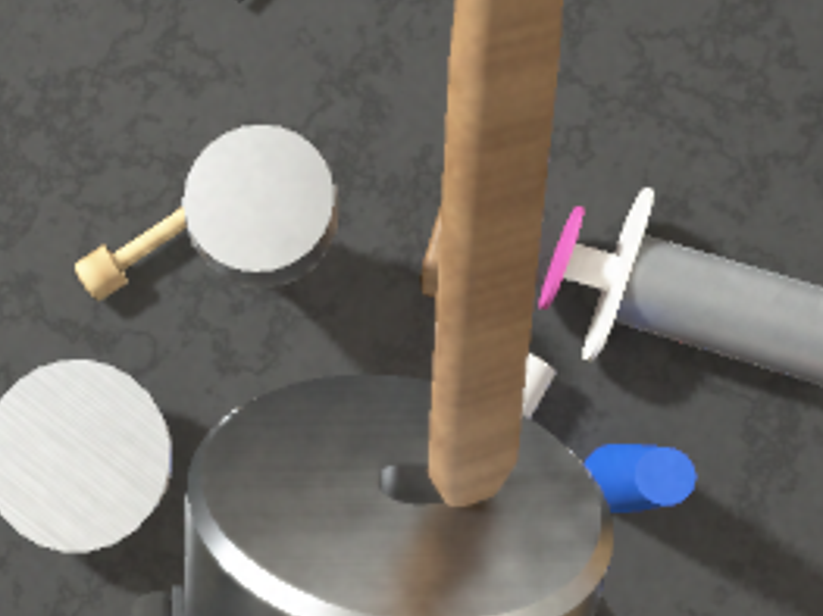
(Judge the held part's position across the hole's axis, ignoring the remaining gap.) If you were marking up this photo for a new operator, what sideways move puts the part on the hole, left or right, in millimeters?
Left, 3.9 mm
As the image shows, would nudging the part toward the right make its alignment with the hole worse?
Yes
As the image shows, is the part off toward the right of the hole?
Yes
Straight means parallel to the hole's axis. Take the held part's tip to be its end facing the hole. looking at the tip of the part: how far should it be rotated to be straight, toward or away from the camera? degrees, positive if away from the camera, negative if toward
-2°
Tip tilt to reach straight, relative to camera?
2° toward the camera.
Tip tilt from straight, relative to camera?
2° away from the camera.
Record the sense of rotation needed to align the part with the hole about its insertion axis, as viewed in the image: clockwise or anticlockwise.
clockwise
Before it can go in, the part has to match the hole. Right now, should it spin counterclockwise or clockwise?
clockwise
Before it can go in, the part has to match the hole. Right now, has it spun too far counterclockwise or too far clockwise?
counterclockwise
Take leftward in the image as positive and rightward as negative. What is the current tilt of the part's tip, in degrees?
-5°
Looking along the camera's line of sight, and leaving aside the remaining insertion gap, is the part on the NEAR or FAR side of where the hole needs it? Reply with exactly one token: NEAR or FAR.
NEAR
